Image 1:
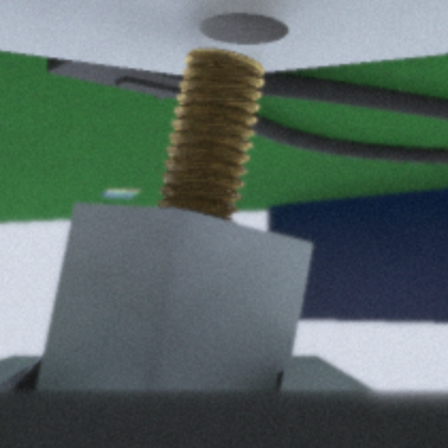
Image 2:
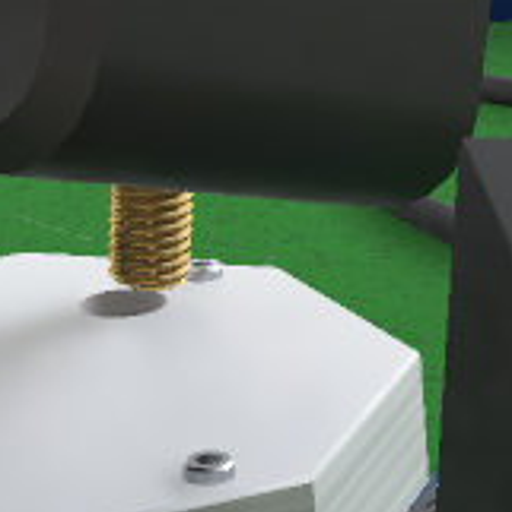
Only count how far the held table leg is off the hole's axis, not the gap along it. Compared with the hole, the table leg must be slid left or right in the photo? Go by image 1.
Right
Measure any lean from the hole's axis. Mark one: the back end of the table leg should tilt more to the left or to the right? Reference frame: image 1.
right
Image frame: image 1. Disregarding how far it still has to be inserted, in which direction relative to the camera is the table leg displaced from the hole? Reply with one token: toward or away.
away
